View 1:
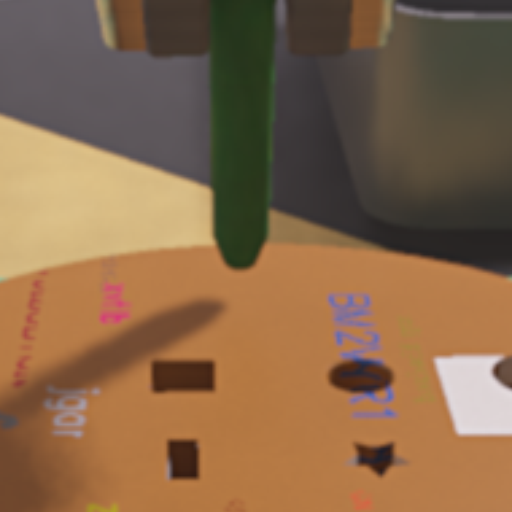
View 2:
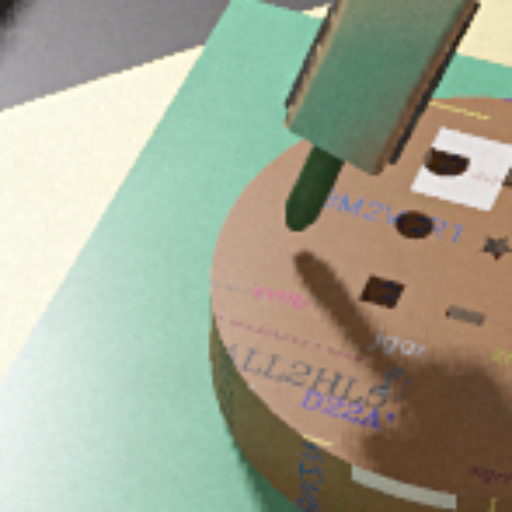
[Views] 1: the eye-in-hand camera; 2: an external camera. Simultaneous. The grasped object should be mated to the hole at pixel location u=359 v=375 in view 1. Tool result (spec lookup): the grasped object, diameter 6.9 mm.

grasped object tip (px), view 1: [239, 259]
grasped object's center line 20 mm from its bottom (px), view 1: [241, 119]
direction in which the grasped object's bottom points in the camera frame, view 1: [-0.03, 0.57, 0.82]
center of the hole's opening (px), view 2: [414, 224]
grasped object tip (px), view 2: [295, 223]
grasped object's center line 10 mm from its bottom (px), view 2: [311, 191]
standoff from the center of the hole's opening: 4.6 mm
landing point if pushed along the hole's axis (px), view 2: [294, 240]
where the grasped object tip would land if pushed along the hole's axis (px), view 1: [239, 293]

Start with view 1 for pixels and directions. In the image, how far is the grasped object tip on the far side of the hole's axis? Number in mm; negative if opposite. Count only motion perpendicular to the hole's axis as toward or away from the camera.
19.1

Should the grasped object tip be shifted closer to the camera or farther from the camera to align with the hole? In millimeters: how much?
19.1 mm closer

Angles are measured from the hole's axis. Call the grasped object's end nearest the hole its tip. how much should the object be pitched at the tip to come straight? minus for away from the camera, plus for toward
+17°

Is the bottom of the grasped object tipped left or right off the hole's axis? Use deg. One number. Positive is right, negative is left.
-1
